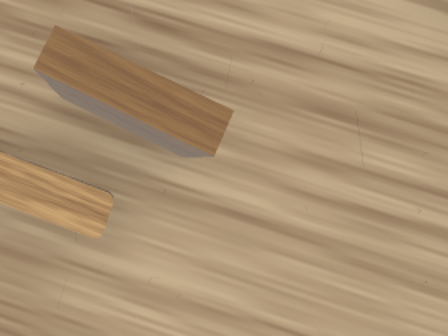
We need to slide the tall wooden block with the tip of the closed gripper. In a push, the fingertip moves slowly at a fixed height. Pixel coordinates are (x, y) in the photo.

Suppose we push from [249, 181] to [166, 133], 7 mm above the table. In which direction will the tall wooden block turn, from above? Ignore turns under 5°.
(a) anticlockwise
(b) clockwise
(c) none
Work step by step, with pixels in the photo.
In the photo, it goes mostly left.
The center of mass is at [130, 103]. Projected to the push's height, it's at [129, 111].
The push's line passes through the center of mass.
Pushing left, through the center of mass, slides it with almost no turn.
Answer: c
